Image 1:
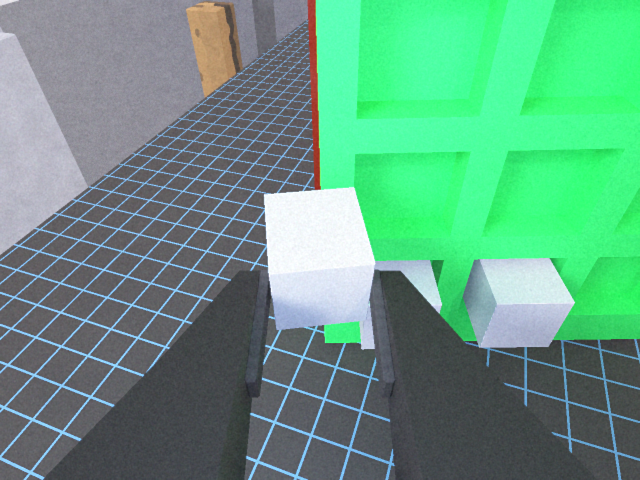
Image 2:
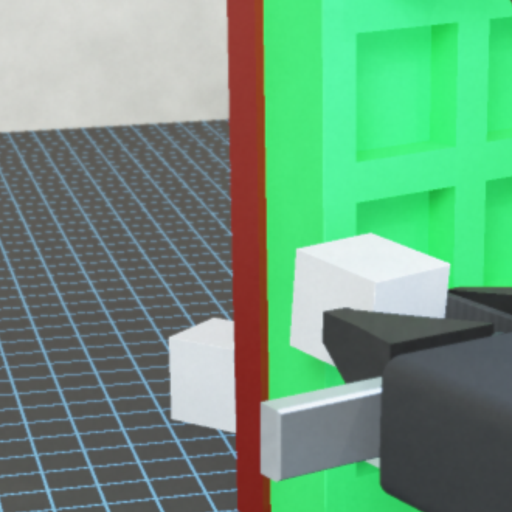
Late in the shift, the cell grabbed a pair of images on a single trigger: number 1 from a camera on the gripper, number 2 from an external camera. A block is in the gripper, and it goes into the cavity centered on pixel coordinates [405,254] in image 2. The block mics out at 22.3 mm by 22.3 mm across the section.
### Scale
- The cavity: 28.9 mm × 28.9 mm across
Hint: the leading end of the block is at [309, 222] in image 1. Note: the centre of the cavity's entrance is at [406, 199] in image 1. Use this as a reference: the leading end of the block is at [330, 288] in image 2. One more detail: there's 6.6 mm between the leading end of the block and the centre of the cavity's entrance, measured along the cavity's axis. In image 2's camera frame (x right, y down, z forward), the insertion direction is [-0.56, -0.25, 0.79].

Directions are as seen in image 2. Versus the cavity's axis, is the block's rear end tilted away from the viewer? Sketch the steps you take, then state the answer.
If it were straight, the block would be seen about 38° from end-on
It's seen about 47° from end-on
Its rear end leans 47 - 38 = 9° away from the viewer, so its leading end points toward the viewer
Final answer: Yes
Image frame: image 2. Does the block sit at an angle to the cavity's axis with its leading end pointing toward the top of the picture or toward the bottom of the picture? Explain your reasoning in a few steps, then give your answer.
Leading end at [330, 288]
10 mm back along its center line: [361, 301]
If it were straight, that would be at [356, 298]
The difference has a component of 1.5 px toward the bottom of the picture
At about 4.58 px/mm, that's 1.5 / 4.58 = 0.3 mm
Its rear end leans asin(0.3 / 10) = 2° that way, so its leading end points toward the top of the picture
Final answer: Up
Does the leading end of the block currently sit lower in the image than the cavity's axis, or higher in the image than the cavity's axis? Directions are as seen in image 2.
Lower
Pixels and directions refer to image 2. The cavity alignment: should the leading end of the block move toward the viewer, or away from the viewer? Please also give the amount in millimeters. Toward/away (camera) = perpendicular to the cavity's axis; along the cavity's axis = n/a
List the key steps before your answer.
Image 2: leading end at [330, 288], cavity at [405, 254]
Image 1: leading end at [309, 222], cavity at [406, 199]
Let g be the gap along the axis, d the offset away from image 2's camera, and s the offset downward in image 2
s ≈ 13.1 mm
In image 2 it looks -13.5 mm out along the axis: 0.65 g + 0.76 d - 0.02 s = -13.5
In image 1 it looks -25.8 mm across the axis (right is positive): 0.74 d - 0.68 s = -25.8
Solving: g = 6.3 mm, d = -22.8 mm
Final answer: Away, 22.8 mm
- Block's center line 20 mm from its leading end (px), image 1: [319, 282]
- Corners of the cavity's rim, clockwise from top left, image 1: [355, 153], [470, 151], [449, 237], [351, 239]
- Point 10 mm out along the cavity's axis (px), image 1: [412, 222]
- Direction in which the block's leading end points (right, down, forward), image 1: [-0.13, -0.73, 0.67]
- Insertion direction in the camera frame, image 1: [0.00, -0.67, 0.74]
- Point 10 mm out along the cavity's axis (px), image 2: [432, 263]
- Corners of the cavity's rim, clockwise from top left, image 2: [355, 202], [455, 185], [453, 303], [355, 324]
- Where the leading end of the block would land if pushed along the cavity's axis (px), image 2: [313, 282]
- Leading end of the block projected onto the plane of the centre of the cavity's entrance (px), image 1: [310, 207]
